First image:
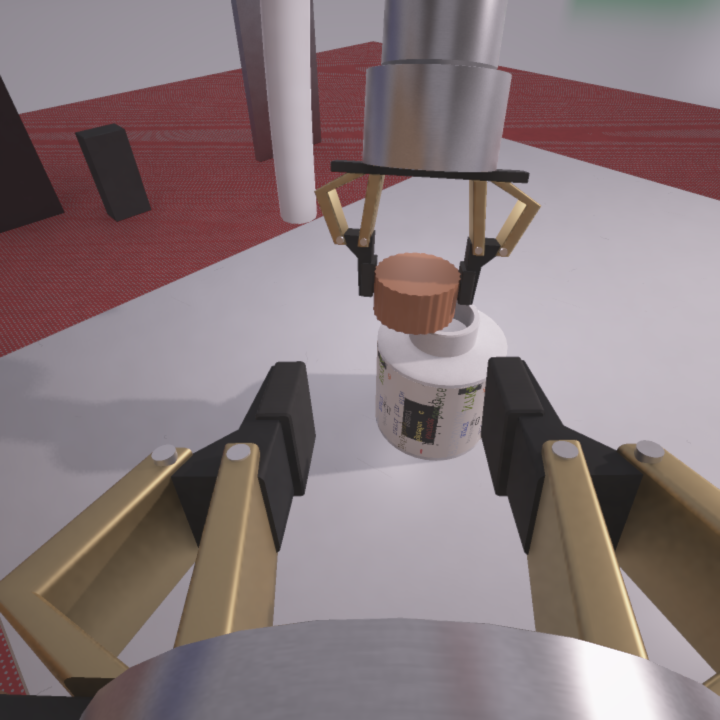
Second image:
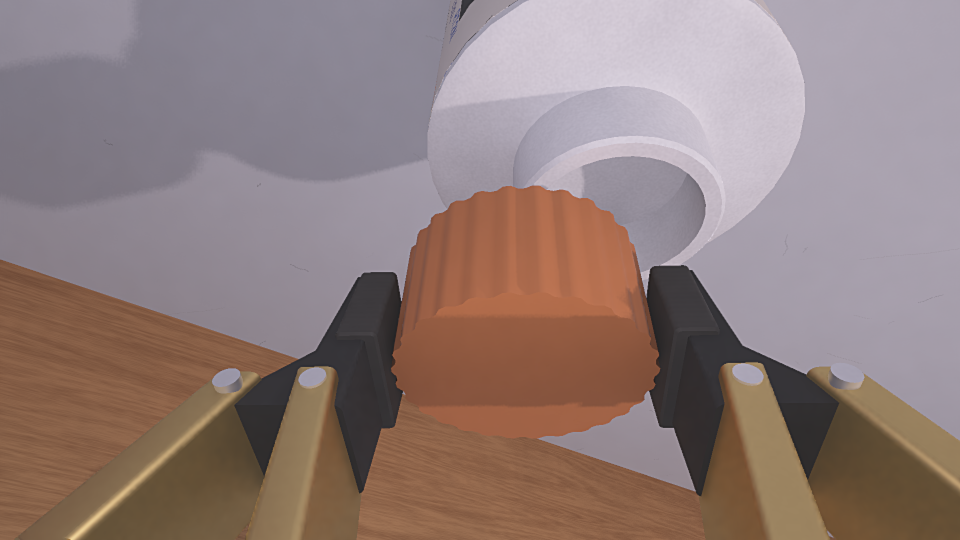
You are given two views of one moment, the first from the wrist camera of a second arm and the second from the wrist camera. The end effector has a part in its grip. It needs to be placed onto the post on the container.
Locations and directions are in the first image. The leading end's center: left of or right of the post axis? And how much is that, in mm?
23 mm left
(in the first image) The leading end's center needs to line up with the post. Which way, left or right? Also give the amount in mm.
23 mm right
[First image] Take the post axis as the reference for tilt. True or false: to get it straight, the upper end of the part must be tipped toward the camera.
True
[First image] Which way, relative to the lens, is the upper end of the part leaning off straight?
Away from the lens
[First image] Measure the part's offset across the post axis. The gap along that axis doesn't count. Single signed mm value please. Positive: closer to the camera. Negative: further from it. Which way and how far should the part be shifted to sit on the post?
-11
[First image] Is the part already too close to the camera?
Yes
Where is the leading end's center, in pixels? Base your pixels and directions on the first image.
[413, 310]
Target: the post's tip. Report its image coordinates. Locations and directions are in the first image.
[445, 313]
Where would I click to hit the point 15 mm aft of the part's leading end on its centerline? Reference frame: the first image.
[415, 292]
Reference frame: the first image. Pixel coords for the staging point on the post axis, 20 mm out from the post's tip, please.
[448, 290]
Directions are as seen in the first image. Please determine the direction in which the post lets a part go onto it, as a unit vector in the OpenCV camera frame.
[0.01, 0.72, 0.69]
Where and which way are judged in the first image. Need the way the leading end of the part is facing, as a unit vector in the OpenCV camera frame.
[-0.02, 0.76, 0.65]
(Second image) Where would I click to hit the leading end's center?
[521, 274]
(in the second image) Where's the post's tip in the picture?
[616, 224]
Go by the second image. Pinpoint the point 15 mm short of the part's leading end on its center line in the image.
[522, 322]
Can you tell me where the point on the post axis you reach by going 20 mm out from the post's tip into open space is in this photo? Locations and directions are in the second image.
[626, 289]
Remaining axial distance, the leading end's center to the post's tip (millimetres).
8 mm
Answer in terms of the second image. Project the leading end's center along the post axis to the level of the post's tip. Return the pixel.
[521, 251]
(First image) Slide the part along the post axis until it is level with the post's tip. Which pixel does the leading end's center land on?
[412, 319]
